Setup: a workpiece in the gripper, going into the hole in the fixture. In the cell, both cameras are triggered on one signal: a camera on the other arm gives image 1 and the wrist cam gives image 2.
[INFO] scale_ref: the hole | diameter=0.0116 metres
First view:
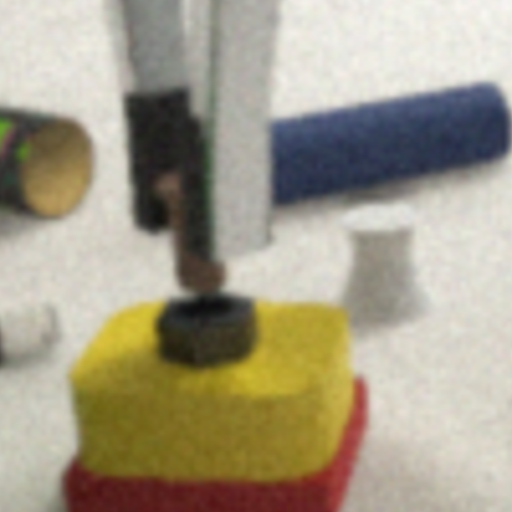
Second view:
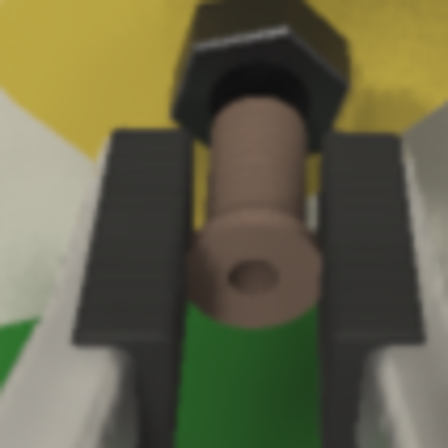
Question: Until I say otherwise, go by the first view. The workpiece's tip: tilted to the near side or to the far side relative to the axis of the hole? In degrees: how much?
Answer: 0.1° to the near side
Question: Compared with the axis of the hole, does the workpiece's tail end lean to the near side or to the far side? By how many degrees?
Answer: 0.1° to the far side
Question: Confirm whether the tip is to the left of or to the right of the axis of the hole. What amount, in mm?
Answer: 0 mm
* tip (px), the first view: (202,282)
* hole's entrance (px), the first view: (204,308)
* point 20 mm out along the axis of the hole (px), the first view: (195,212)
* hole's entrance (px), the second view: (259,103)
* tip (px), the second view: (258,134)
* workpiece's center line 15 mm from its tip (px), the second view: (255,231)
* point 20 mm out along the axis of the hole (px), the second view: (255,228)
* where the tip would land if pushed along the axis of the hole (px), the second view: (259,103)
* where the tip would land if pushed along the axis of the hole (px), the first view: (204,308)
